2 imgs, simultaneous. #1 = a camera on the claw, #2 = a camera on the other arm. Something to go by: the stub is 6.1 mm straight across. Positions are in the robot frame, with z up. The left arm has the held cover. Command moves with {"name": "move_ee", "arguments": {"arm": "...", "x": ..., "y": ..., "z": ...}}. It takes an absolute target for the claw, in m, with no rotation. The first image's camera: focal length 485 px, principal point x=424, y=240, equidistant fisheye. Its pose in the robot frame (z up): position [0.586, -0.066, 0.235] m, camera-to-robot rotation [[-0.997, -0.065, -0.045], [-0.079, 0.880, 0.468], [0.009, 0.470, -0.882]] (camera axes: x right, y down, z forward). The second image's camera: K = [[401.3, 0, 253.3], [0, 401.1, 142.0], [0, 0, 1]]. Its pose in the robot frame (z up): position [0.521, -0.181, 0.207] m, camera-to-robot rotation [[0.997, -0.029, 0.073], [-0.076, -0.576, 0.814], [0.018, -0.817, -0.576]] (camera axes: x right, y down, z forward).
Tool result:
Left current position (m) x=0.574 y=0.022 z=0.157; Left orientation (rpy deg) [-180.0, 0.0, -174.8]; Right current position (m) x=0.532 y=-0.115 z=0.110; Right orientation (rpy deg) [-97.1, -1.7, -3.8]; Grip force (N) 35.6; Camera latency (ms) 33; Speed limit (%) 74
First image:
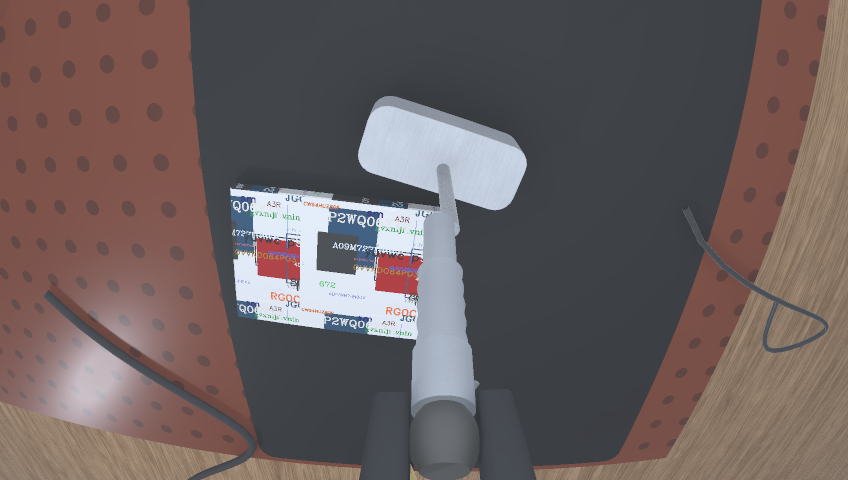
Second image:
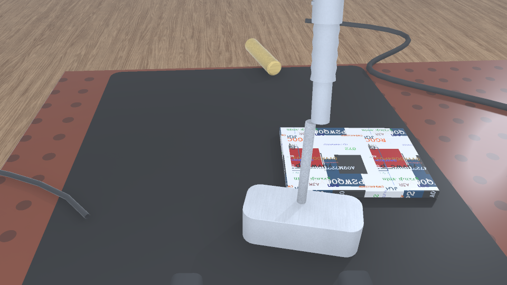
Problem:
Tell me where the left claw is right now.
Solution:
x=0.574 y=0.022 z=0.157
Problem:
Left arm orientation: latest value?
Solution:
[-180.0, 0.0, -174.8]
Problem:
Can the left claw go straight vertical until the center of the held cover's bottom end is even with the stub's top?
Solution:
{"name": "move_ee", "arguments": {"arm": "left", "x": 0.574, "y": 0.022, "z": 0.155}}
